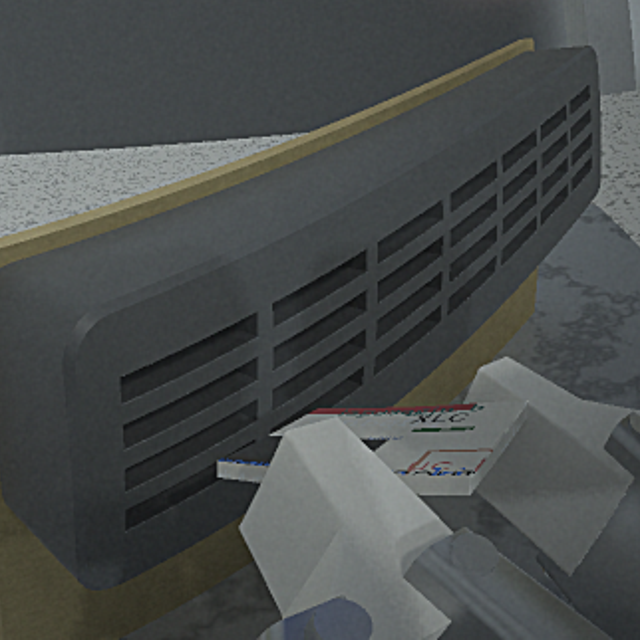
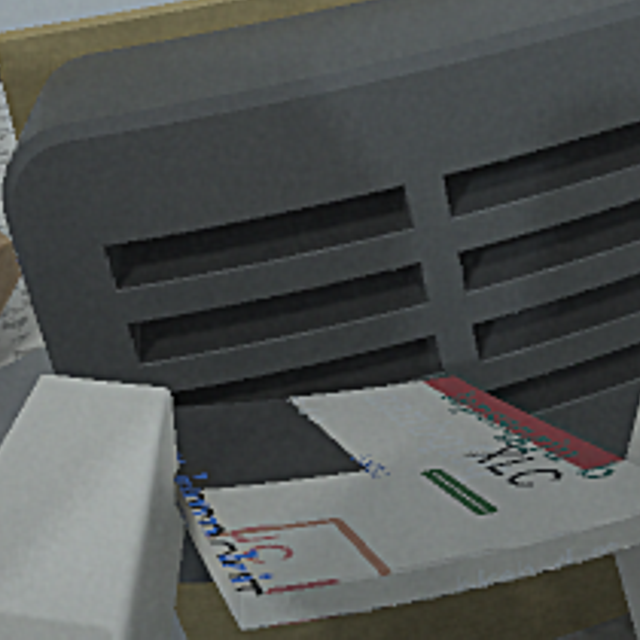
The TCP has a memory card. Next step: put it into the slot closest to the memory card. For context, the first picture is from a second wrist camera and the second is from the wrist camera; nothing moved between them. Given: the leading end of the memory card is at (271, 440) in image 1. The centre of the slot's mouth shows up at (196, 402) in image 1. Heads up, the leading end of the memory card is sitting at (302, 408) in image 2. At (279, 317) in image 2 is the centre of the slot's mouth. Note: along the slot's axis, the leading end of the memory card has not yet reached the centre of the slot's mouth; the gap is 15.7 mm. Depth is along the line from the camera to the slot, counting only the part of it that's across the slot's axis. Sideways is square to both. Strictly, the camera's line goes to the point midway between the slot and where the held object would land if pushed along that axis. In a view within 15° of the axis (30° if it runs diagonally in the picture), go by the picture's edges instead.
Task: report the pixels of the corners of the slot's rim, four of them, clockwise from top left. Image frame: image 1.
(123, 425), (258, 356), (258, 380), (124, 450)

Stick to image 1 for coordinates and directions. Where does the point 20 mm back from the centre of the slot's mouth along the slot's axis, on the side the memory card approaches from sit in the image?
(294, 451)

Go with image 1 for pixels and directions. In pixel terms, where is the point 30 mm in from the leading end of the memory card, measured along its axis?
(488, 442)

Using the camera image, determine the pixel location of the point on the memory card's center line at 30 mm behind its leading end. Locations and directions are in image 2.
(473, 554)

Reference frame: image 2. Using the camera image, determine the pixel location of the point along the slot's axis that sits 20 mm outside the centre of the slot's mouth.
(310, 438)

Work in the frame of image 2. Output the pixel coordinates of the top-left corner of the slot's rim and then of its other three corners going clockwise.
(127, 325), (420, 263), (428, 303), (140, 365)

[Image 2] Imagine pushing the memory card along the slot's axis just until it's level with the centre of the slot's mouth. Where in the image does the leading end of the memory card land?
(280, 318)

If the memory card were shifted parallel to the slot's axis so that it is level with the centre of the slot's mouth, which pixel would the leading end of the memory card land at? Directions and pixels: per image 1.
(196, 402)

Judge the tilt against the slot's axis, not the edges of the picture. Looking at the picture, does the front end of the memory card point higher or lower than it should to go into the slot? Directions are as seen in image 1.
lower

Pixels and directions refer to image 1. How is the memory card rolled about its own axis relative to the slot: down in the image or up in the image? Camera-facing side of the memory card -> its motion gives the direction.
Up

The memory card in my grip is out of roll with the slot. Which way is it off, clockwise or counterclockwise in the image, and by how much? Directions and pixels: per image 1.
Clockwise, by 12°.
